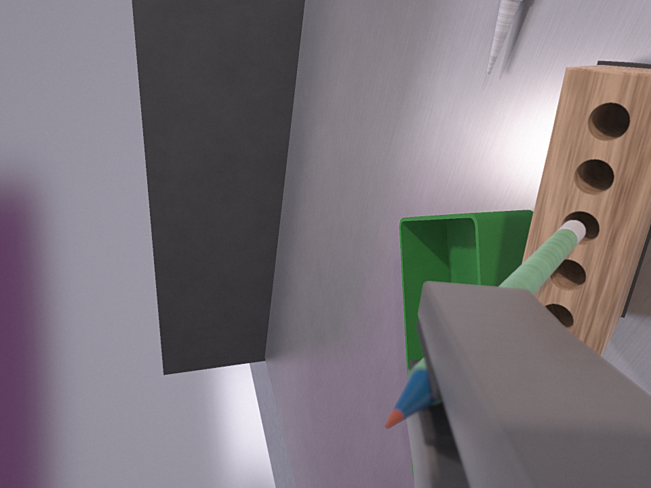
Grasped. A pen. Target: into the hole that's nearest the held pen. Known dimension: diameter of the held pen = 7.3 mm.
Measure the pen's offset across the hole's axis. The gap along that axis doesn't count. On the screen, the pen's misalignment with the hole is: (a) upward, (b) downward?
(a) upward

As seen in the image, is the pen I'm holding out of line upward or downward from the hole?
upward

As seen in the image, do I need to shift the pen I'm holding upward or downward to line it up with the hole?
downward
